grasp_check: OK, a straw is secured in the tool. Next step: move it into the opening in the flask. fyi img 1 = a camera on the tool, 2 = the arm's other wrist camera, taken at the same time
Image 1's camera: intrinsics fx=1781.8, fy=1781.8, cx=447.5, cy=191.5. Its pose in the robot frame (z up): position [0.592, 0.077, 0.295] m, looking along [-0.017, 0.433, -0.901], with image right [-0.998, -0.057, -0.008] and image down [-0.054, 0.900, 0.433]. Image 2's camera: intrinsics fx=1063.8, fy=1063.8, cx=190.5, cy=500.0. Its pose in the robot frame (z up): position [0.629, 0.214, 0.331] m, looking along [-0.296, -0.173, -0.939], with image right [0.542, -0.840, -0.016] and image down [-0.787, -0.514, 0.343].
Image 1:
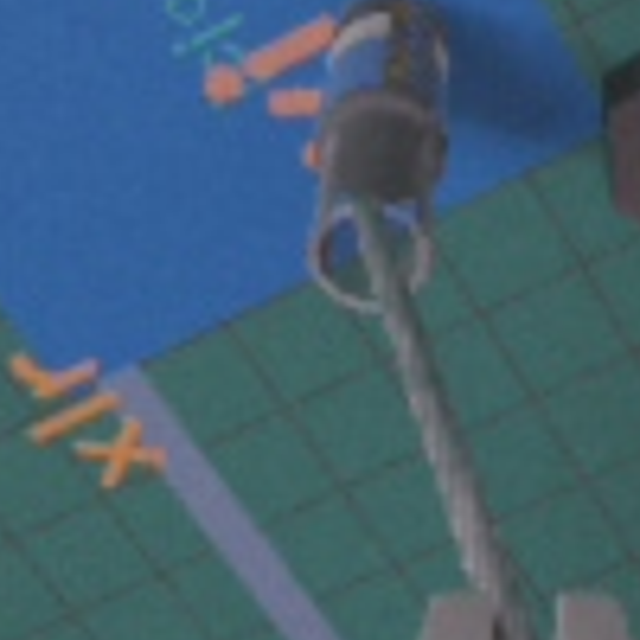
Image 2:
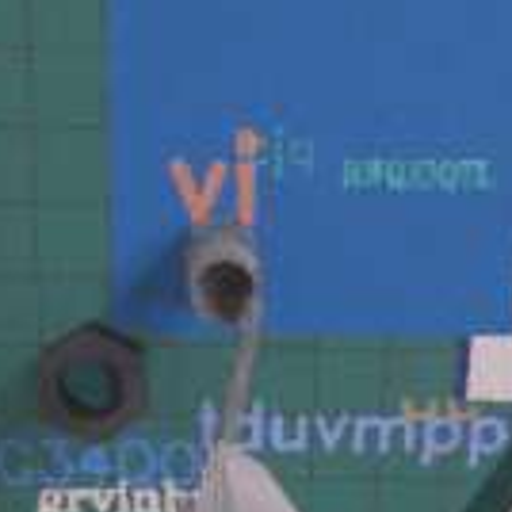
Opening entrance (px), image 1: (368, 256)
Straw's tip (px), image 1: (364, 209)
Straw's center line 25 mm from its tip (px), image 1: (396, 300)
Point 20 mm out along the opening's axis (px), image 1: (361, 330)
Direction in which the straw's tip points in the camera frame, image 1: [-0.19, -0.43, 0.88]
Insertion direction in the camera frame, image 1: [0.01, -0.43, 0.90]
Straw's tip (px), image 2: (253, 305)
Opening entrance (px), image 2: (224, 290)
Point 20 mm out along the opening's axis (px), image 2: (226, 305)
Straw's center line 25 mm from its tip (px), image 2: (244, 345)
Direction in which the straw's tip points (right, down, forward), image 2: [0.12, -0.50, 0.86]
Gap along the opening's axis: 1 mm
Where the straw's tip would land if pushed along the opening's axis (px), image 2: (253, 305)
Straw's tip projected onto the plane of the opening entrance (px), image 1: (365, 207)

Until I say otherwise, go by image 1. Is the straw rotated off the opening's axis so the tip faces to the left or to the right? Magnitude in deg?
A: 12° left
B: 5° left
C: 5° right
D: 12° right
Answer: A

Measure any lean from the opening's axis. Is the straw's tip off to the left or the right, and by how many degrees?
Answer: The left, 12°

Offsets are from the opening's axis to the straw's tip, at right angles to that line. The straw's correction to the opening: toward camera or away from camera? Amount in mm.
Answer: Away from camera, 7 mm.

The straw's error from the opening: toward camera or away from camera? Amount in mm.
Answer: Toward camera, 7 mm.

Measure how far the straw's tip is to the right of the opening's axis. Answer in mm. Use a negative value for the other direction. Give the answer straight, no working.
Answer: -1

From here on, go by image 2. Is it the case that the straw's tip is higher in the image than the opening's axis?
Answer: No

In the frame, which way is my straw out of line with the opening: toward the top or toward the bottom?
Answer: bottom
